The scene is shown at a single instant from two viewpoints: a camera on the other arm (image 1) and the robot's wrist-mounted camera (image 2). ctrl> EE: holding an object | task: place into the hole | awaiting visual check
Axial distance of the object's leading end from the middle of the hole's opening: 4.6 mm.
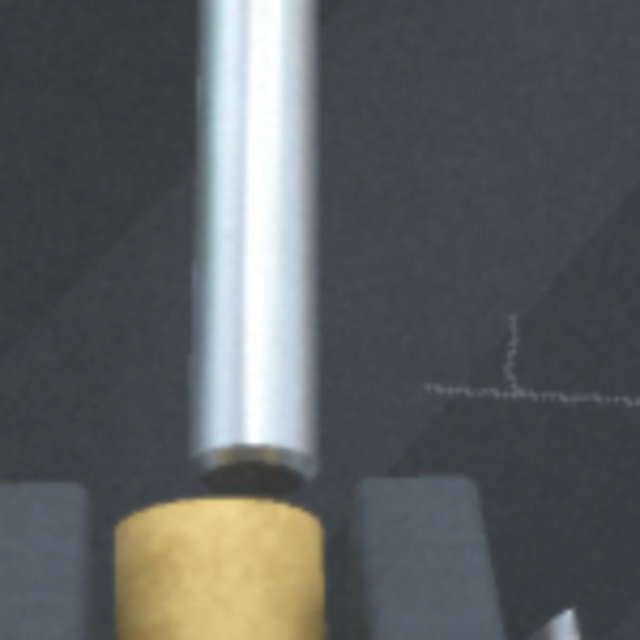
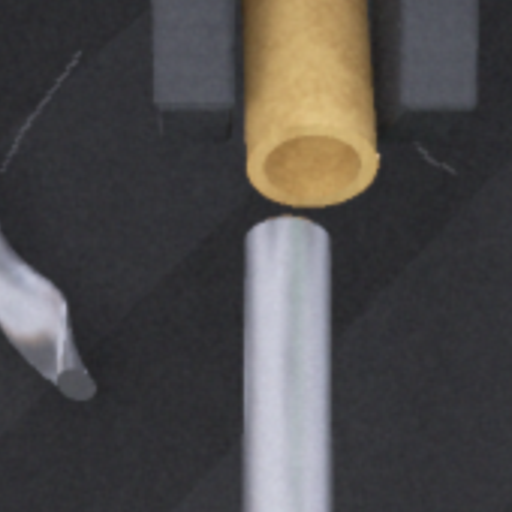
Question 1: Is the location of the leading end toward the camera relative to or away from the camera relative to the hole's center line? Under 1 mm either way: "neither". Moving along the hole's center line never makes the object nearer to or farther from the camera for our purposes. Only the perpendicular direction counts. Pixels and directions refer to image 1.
away
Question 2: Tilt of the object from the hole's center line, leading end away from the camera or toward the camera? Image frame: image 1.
toward
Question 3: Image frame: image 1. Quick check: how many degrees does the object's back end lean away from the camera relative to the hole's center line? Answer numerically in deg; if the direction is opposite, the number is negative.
2
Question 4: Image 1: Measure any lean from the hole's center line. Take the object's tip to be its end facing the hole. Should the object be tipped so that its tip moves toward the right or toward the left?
Its tip should move toward the right.
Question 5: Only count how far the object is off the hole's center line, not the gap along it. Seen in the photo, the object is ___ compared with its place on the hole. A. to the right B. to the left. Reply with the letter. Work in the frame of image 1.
A
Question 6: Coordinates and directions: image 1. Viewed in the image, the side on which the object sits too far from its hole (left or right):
Right
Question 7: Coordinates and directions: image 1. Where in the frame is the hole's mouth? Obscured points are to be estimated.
[218, 532]
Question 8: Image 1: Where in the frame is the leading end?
[253, 480]
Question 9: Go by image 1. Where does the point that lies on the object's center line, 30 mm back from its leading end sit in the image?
[257, 63]
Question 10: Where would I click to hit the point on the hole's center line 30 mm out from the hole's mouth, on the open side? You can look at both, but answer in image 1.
[208, 88]
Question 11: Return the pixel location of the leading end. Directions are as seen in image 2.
[287, 235]
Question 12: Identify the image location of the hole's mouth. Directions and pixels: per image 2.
[312, 167]
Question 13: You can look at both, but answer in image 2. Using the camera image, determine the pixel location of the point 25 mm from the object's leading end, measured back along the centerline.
[287, 478]
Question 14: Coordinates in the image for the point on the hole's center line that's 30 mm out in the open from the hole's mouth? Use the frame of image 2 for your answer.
[327, 457]
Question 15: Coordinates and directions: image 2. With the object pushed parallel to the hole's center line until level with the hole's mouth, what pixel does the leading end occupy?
[285, 194]
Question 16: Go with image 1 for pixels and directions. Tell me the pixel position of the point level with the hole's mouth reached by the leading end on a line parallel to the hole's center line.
[255, 552]
